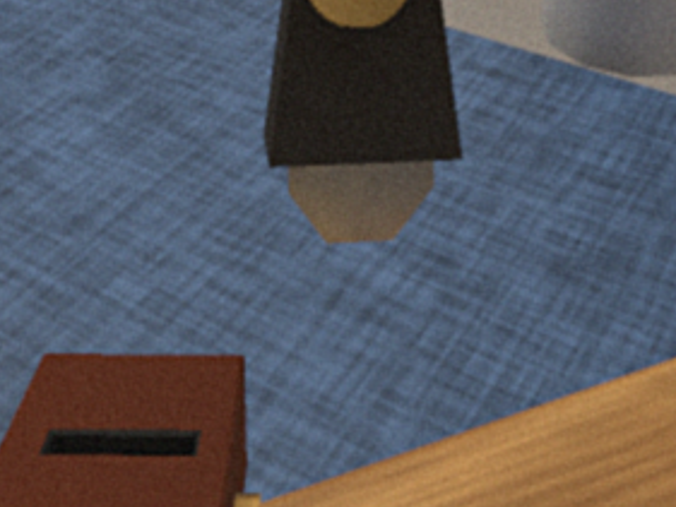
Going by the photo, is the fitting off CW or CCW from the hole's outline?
It's off 7° CCW.

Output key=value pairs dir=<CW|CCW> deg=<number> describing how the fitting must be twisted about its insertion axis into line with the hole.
dir=CW deg=7

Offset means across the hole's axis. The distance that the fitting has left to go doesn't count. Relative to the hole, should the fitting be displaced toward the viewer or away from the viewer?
Toward the viewer

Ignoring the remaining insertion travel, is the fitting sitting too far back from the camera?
Yes.

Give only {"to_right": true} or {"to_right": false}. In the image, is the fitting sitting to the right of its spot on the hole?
{"to_right": true}
